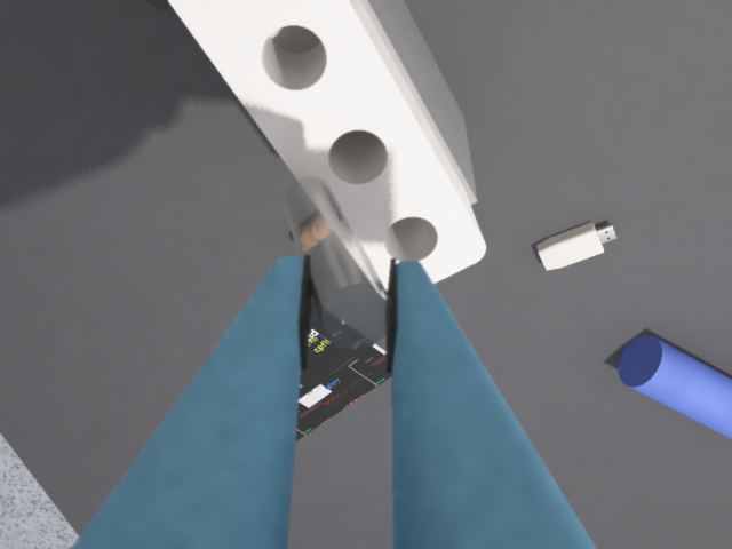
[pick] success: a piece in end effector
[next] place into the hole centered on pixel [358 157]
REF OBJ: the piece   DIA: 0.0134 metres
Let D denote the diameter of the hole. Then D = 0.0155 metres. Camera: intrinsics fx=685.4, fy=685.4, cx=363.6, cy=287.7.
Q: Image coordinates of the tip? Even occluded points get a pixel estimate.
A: [308, 200]
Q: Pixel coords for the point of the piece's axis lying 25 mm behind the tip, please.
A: [324, 236]
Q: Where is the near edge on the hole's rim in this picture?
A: [357, 129]
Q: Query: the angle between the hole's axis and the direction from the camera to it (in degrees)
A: 26
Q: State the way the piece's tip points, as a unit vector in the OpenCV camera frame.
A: [-0.21, -0.44, 0.87]
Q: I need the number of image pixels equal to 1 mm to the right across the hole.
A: 3.8
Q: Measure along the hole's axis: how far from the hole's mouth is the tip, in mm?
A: 6.9 mm
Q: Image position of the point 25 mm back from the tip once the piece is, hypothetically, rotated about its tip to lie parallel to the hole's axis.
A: [309, 253]
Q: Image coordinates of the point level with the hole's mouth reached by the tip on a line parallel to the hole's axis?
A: [308, 187]
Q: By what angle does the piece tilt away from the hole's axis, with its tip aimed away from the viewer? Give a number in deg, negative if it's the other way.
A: 9
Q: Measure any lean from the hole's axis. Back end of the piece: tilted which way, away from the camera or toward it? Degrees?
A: Toward the camera, 9°
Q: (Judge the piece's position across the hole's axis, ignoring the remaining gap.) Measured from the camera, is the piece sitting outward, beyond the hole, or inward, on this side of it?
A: Outward
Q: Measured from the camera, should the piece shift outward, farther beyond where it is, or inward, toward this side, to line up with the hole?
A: Inward
